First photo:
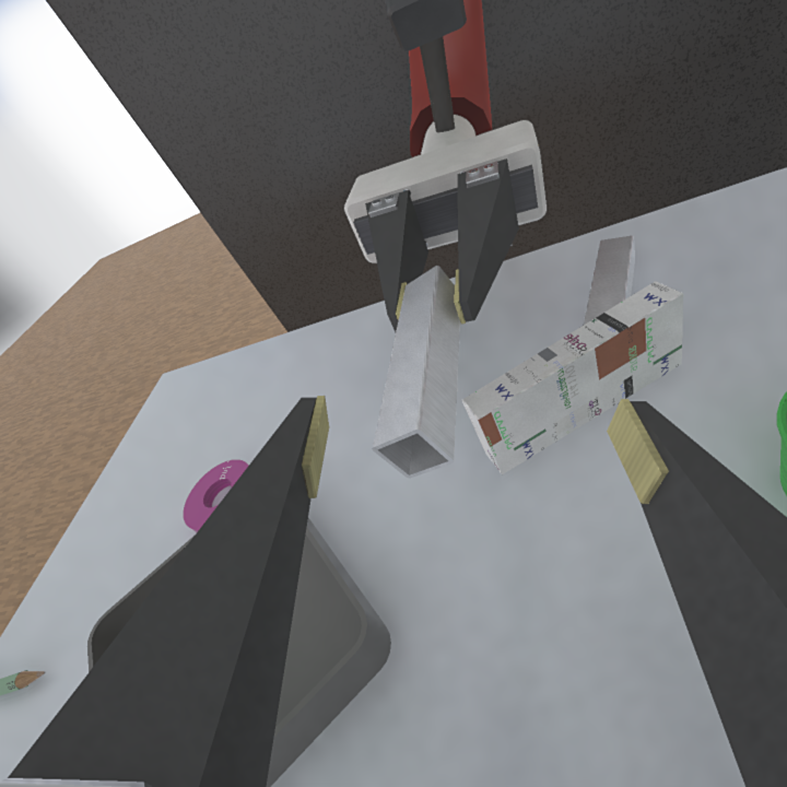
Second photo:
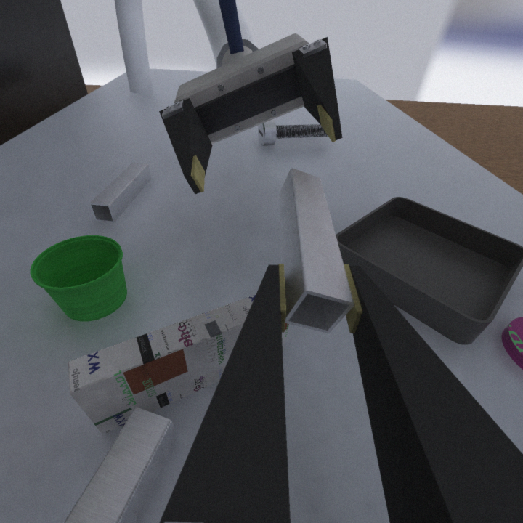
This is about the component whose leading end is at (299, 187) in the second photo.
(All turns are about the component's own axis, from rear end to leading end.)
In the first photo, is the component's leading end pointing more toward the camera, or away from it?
Toward
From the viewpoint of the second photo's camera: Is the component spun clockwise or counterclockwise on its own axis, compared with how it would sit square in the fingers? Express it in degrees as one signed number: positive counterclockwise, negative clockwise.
-20
